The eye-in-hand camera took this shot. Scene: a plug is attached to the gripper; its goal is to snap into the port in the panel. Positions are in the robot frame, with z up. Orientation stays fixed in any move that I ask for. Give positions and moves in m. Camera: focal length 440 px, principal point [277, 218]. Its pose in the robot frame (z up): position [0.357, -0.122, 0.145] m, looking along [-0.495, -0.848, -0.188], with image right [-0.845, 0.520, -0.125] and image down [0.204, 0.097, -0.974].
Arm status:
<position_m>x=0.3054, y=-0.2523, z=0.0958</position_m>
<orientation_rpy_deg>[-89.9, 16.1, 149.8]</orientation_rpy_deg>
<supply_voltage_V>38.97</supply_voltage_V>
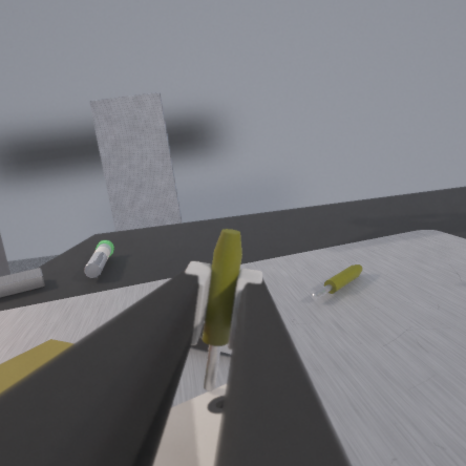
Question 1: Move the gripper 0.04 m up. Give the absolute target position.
x=0.3054, y=-0.2523, z=0.1358
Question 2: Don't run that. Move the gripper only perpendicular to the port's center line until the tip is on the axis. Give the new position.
x=0.3053, y=-0.2418, z=0.0958
